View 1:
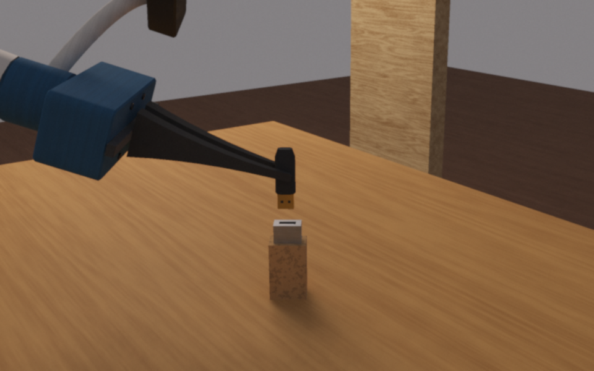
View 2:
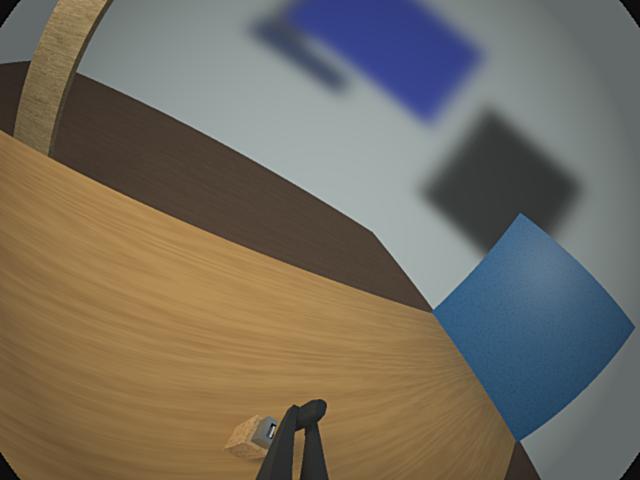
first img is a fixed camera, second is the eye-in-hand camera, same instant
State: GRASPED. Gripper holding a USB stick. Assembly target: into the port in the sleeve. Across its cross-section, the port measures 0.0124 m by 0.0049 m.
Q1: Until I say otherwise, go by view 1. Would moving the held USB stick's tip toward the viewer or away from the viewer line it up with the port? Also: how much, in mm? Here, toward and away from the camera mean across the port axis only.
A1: toward, 1 mm
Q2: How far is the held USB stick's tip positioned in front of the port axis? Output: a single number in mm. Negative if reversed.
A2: -1
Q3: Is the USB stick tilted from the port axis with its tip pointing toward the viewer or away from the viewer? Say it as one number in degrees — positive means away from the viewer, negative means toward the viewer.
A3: 0
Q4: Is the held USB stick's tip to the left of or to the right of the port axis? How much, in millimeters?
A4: left, 1 mm
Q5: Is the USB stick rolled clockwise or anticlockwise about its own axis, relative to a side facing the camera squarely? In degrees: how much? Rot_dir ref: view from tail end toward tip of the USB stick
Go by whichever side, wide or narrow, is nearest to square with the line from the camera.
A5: Unclear from this view: probably between 10° clockwise and 19° anticlockwise. I'd look again from closer, or from another side.
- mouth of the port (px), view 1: (287, 222)
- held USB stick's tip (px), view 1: (285, 208)
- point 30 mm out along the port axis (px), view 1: (286, 184)
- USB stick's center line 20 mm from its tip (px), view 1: (285, 182)
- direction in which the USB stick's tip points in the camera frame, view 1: [0.01, 0.95, 0.31]
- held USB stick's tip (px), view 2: (278, 428)
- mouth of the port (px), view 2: (271, 431)
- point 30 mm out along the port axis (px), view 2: (295, 420)
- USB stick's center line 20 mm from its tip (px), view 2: (295, 420)
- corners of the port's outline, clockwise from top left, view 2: (271, 422), (277, 426), (271, 439), (265, 436)
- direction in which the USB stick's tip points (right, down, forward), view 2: [-0.60, 0.73, 0.32]
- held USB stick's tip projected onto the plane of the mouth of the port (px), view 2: (270, 431)
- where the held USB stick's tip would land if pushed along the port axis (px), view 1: (286, 222)
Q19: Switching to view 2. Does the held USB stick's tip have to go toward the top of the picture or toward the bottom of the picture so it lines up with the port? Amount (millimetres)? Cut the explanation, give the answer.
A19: 0 mm
